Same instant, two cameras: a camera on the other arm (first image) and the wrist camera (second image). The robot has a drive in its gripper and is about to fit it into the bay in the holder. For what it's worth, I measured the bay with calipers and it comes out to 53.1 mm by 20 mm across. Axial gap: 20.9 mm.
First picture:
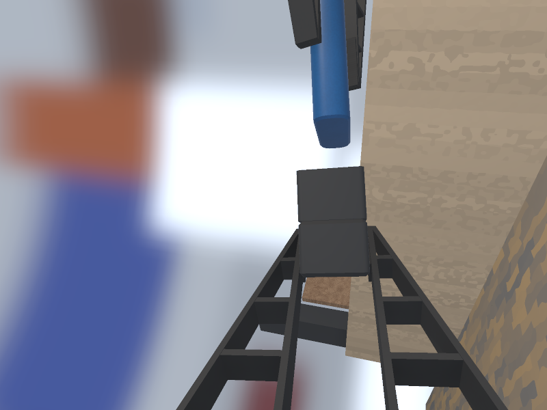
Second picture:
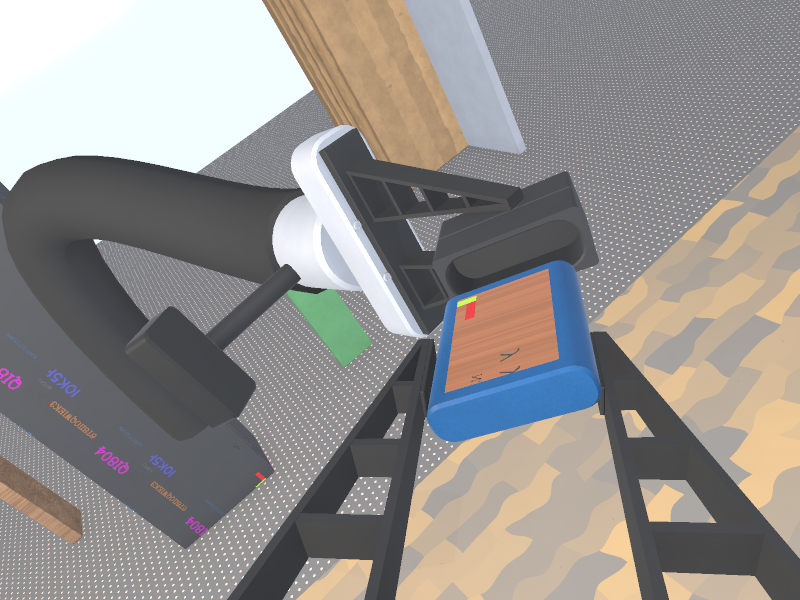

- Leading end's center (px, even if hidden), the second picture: (510, 295)
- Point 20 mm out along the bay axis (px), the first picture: (330, 138)

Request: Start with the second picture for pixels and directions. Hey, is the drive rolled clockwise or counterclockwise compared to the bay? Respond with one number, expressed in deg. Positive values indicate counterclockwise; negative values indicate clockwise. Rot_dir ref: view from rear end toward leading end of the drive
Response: 0
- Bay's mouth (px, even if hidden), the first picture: (332, 181)
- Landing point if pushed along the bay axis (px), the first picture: (335, 180)
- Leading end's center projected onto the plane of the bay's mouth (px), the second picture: (509, 267)
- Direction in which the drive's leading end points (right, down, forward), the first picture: [0.03, 0.99, -0.13]
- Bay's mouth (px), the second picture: (513, 263)
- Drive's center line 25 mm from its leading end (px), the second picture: (510, 334)
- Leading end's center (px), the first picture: (333, 135)
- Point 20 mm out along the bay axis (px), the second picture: (513, 288)

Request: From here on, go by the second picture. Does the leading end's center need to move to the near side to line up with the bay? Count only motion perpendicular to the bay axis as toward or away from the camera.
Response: Yes

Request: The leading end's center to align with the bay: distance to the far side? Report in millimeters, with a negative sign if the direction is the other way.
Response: -2
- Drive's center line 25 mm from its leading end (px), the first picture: (331, 82)

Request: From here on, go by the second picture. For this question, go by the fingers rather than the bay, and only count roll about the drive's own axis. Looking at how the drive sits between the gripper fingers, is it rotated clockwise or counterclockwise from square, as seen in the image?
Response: Counterclockwise
